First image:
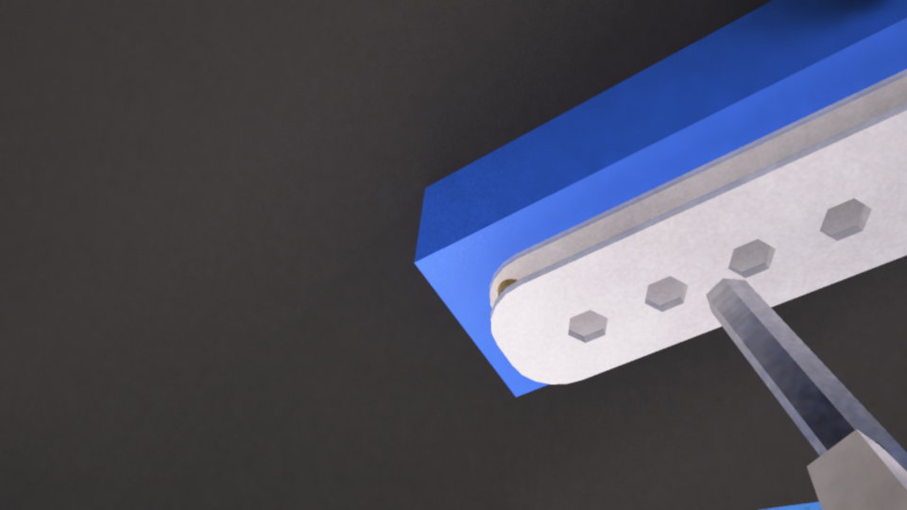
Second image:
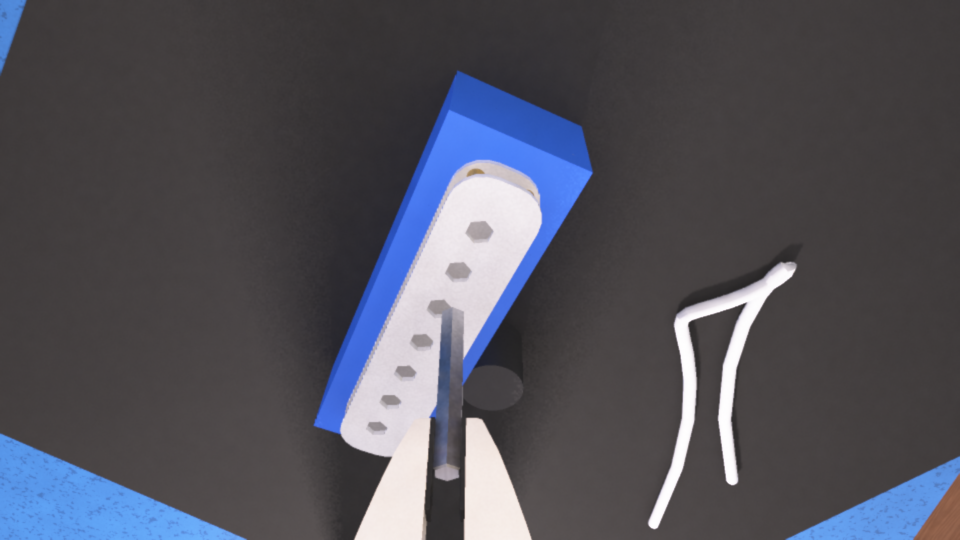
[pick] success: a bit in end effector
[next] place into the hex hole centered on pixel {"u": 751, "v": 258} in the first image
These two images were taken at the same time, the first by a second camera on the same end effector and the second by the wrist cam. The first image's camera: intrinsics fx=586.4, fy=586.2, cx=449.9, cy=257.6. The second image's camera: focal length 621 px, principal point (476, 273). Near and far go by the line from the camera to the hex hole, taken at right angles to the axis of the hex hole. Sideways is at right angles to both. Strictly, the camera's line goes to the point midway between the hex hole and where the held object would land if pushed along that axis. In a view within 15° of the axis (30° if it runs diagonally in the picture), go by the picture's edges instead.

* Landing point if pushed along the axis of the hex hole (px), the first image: (708, 264)
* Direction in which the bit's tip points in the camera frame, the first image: [0.00, -0.45, 0.89]
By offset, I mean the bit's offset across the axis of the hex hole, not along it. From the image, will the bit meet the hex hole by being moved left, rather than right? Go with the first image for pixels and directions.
No
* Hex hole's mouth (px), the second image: (439, 309)
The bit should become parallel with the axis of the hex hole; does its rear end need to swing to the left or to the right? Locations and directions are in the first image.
Left
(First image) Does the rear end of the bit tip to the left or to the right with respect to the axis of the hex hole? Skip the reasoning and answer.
Right
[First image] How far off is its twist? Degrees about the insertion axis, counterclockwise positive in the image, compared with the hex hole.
+24
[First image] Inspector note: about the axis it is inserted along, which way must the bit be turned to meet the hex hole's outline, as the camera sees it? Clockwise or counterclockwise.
clockwise
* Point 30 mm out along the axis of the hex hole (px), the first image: (853, 398)
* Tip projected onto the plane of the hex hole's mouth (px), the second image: (455, 296)
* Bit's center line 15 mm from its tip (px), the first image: (776, 354)
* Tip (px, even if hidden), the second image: (453, 314)
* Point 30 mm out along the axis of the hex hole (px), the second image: (428, 385)
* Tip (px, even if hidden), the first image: (726, 294)
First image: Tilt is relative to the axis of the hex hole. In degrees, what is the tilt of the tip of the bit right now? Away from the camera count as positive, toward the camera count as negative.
+4°
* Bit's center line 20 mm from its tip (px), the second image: (450, 373)
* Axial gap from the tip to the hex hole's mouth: 0.8 cm
